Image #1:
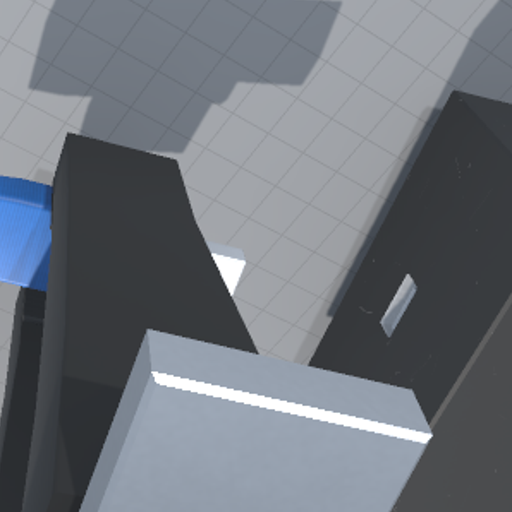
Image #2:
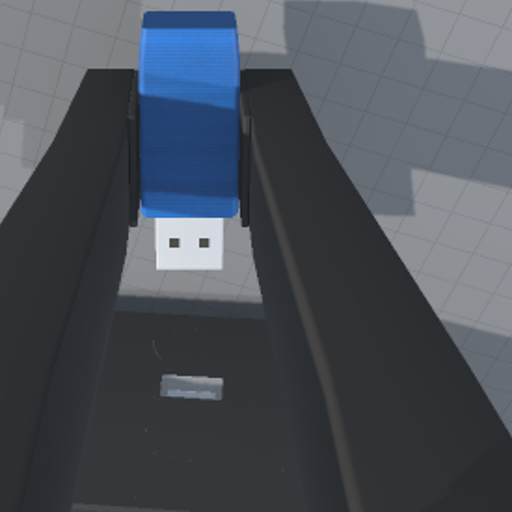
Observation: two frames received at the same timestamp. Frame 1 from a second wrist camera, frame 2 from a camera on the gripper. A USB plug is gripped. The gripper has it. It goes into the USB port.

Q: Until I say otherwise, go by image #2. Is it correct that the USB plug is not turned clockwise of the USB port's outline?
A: Yes
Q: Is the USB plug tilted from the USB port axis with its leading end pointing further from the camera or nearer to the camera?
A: nearer
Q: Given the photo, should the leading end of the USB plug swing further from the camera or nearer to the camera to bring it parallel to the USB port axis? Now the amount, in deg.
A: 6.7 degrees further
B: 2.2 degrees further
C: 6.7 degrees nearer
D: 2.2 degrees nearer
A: A
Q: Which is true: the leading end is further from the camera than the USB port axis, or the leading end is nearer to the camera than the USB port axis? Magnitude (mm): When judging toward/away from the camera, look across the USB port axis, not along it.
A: 1.5 mm nearer
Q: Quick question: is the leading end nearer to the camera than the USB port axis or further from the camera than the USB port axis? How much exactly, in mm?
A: 1.5 mm nearer
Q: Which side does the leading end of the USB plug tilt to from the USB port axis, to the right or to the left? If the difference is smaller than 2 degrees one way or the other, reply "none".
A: none
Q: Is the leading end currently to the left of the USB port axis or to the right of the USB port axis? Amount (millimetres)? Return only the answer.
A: 0.7 mm left
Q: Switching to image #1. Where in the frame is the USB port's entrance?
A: (398, 305)
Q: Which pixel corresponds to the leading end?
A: (233, 283)
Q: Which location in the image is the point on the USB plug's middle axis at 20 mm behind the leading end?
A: (126, 257)
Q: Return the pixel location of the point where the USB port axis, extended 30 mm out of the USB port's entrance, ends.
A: (251, 278)
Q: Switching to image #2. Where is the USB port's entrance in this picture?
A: (191, 387)
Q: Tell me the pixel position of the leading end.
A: (189, 262)
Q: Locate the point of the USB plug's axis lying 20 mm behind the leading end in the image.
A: (189, 164)
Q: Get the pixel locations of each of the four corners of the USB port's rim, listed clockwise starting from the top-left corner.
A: (162, 374), (222, 378), (221, 400), (160, 396)
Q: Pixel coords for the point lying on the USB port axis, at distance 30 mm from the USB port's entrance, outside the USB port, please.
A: (193, 271)
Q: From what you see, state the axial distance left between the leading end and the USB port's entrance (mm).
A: 33.6
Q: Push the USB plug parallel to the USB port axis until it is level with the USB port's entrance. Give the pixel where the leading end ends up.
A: (187, 394)
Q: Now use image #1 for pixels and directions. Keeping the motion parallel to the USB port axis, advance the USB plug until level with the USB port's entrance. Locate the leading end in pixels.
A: (399, 313)
